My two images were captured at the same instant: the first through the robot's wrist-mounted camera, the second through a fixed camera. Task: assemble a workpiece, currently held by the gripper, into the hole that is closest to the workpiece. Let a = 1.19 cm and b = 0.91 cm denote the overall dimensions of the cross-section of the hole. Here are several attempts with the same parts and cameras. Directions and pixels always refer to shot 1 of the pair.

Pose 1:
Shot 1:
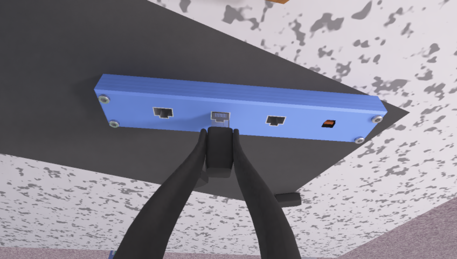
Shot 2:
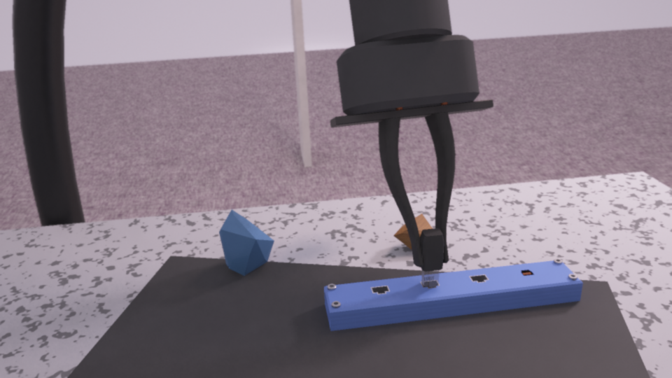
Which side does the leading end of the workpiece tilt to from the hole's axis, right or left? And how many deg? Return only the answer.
left, 1°
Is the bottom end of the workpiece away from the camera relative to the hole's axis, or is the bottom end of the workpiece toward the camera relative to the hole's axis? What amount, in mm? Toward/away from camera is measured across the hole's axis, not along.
0.0 mm
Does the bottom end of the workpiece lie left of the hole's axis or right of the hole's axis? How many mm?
0.0 mm

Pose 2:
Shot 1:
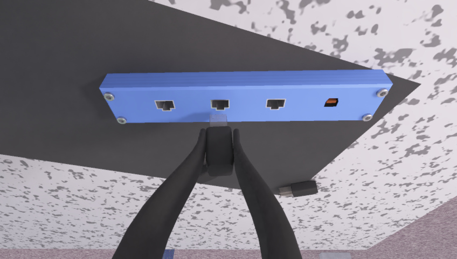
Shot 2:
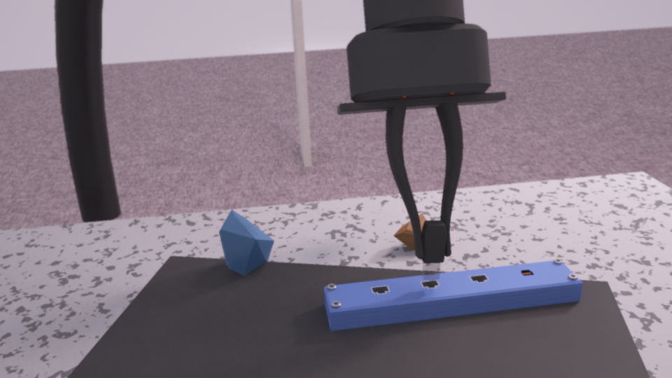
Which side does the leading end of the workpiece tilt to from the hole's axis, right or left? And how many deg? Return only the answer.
left, 3°
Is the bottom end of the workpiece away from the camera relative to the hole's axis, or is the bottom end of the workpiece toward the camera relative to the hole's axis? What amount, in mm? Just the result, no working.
away, 5.1 mm
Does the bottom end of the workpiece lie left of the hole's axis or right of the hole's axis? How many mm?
left, 0.8 mm
